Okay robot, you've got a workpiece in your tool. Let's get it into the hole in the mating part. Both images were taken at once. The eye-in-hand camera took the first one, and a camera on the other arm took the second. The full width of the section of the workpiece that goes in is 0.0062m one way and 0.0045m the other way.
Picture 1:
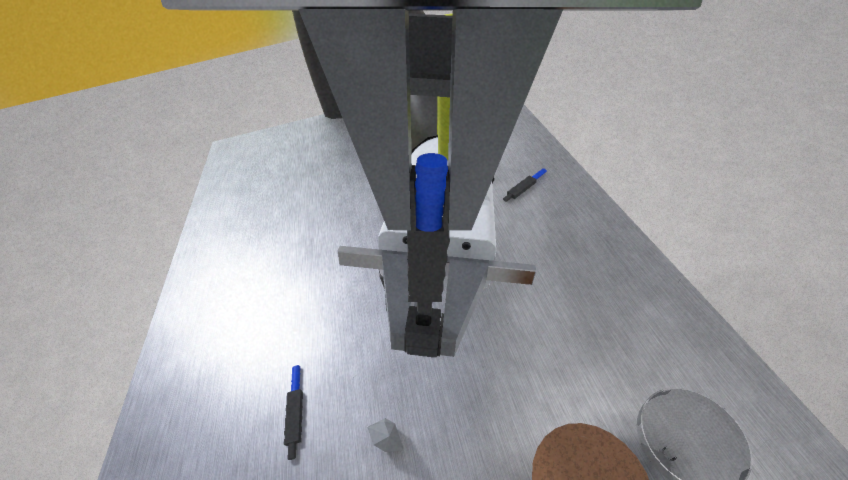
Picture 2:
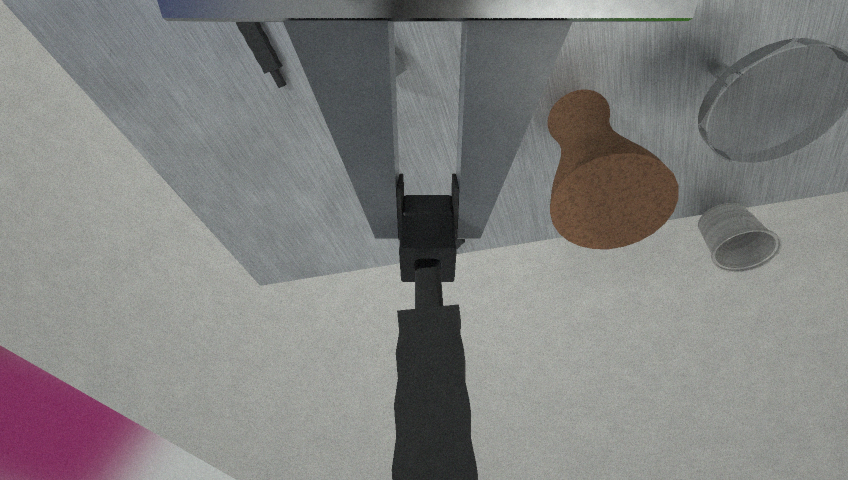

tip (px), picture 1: (424, 308)
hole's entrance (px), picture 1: (423, 320)
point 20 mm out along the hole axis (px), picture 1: (423, 295)
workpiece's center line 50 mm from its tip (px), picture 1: (428, 236)
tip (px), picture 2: (427, 273)
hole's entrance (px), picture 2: (427, 265)
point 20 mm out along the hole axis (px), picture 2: (427, 332)
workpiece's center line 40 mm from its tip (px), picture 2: (435, 461)
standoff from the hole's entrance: 5 mm
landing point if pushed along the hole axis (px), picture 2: (427, 258)
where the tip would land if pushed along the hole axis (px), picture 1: (424, 314)
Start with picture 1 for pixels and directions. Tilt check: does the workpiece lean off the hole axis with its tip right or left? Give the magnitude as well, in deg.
left, 1.3 deg
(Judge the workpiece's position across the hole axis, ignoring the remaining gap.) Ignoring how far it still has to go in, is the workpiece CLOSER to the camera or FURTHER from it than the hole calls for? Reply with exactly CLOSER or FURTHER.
FURTHER
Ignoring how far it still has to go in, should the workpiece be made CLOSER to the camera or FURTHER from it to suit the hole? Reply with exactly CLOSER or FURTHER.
CLOSER
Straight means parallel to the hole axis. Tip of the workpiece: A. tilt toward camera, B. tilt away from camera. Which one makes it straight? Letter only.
A
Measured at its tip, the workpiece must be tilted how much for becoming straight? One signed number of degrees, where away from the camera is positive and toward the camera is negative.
-3.5°
